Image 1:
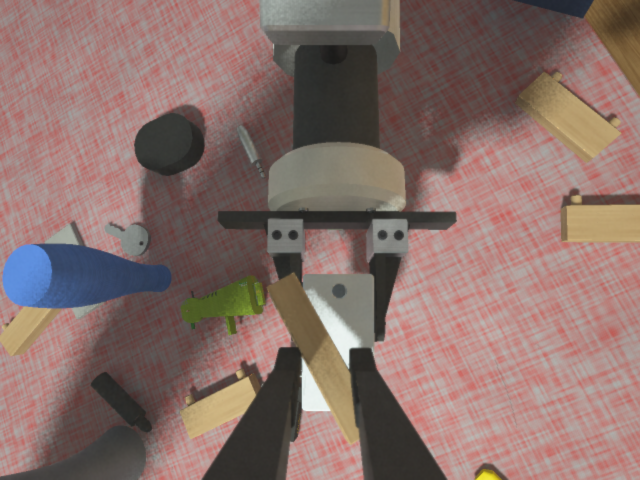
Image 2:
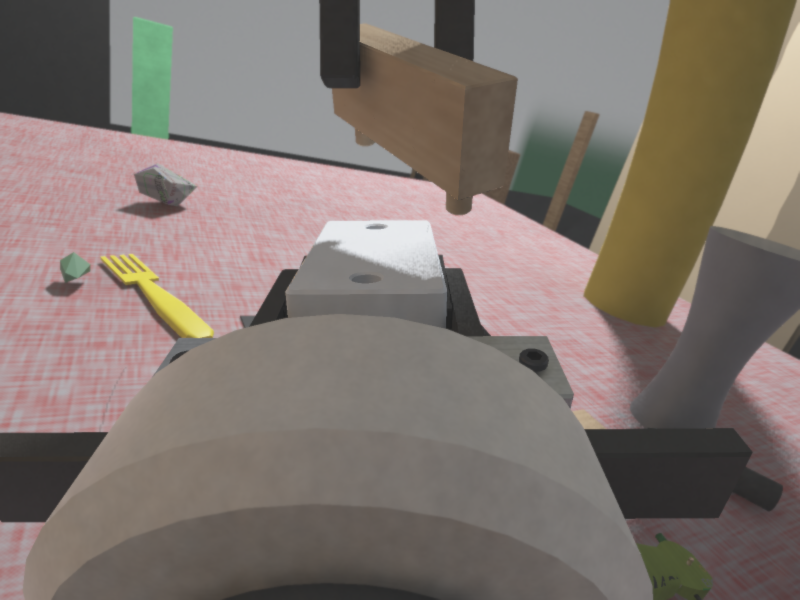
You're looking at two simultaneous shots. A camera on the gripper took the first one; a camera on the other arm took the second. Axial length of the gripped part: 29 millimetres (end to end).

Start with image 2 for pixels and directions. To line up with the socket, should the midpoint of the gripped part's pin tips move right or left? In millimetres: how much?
left, 9.2 mm
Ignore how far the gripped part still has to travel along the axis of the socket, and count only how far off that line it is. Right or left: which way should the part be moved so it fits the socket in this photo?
left
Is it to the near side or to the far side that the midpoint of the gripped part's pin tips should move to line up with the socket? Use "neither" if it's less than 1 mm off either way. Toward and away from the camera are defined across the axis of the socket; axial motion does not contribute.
near side
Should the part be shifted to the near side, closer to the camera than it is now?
Yes
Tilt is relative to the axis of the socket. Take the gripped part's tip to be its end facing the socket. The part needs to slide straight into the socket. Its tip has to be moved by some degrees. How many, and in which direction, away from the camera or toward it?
17.2 degrees, toward the camera.
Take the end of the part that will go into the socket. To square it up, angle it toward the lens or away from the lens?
Toward the lens
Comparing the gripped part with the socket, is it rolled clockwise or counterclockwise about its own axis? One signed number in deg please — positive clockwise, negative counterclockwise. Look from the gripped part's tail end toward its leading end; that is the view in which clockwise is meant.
-29.6
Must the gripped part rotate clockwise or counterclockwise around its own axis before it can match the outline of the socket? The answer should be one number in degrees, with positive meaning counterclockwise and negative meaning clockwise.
-29.6
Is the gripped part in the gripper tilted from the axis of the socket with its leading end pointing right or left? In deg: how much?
right, 1.1°
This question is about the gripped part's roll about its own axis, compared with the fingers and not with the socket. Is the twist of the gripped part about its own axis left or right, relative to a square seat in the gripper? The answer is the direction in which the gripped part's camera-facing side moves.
right
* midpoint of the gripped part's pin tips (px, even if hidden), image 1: (319, 360)
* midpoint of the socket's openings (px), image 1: (339, 341)
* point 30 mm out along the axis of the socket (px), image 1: (342, 354)
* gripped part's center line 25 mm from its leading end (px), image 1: (319, 353)
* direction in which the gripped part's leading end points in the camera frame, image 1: [-0.01, 0.37, 0.93]
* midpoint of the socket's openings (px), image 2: (372, 247)
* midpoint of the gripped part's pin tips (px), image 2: (406, 172)
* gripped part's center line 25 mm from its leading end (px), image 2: (405, 67)
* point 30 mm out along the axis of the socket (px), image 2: (368, 126)
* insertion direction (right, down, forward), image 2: [0.01, 0.92, 0.38]
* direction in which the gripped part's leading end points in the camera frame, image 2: [0.02, 0.77, 0.64]
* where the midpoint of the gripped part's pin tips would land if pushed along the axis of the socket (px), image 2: (406, 242)
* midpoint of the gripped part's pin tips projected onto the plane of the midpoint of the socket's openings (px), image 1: (319, 351)
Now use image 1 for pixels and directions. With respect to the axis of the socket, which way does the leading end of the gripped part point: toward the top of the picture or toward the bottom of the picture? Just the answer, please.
down
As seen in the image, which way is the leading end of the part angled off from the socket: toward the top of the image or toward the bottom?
bottom
